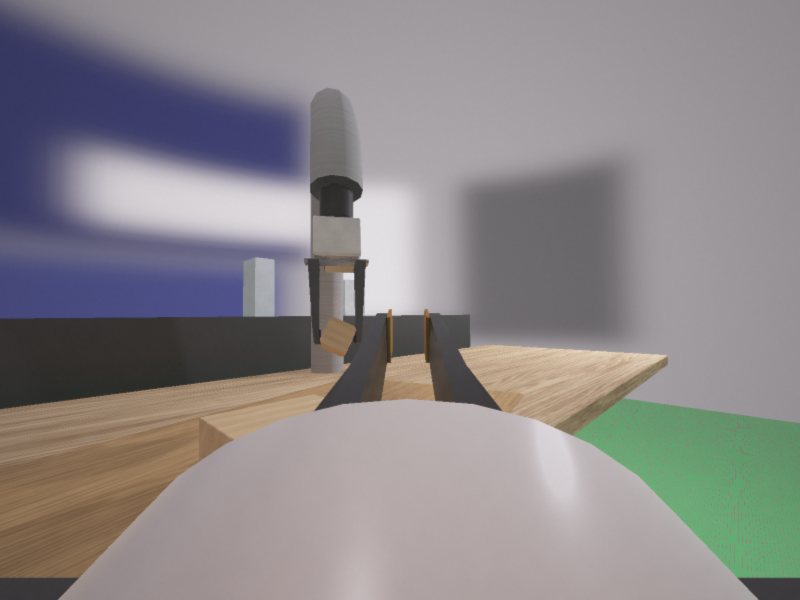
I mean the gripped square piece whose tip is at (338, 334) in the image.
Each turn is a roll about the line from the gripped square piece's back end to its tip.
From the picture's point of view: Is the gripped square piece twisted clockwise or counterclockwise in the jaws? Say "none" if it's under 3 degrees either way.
Clockwise

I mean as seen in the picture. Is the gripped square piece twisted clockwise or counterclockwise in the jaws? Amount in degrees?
Clockwise, 26 degrees

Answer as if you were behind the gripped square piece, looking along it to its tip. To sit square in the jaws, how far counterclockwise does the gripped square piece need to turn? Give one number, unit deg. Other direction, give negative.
-26
